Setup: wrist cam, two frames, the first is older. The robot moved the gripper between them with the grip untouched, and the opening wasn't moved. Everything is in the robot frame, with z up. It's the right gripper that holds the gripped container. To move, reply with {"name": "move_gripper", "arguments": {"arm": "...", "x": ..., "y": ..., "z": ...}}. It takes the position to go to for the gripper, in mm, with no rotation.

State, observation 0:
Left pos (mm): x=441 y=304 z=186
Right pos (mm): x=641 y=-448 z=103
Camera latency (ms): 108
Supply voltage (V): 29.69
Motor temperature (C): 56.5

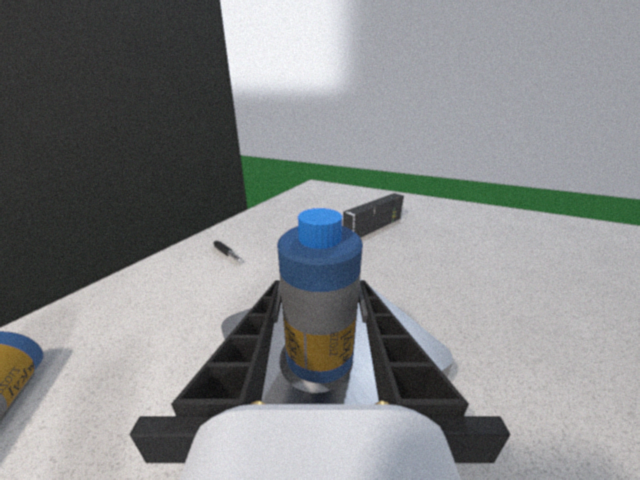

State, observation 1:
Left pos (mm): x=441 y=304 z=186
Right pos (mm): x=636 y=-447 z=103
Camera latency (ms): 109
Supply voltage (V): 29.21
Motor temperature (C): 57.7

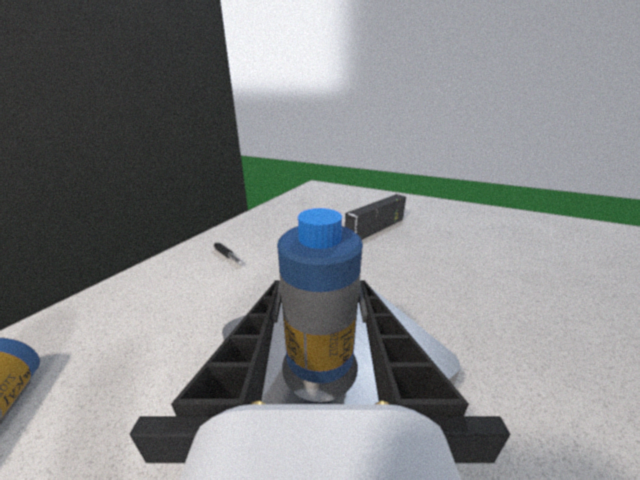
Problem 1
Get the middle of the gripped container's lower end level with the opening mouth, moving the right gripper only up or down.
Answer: {"name": "move_gripper", "arguments": {"arm": "right", "x": 636, "y": -447, "z": 96}}

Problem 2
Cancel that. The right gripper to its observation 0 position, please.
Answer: {"name": "move_gripper", "arguments": {"arm": "right", "x": 641, "y": -448, "z": 103}}

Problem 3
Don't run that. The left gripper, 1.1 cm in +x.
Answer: {"name": "move_gripper", "arguments": {"arm": "left", "x": 452, "y": 304, "z": 186}}

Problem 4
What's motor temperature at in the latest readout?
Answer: 57.7 C
